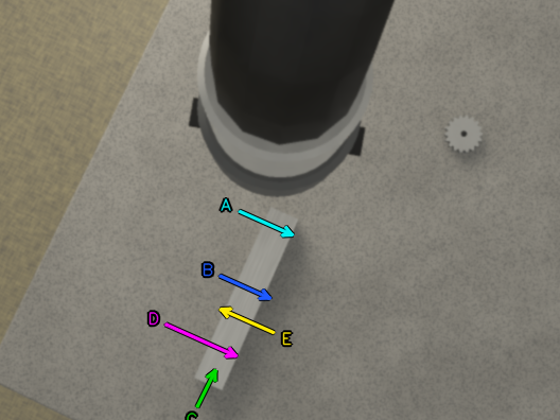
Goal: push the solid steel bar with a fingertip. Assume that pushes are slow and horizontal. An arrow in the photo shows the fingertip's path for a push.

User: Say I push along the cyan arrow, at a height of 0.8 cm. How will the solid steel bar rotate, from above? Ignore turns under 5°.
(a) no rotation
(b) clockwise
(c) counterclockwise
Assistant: b
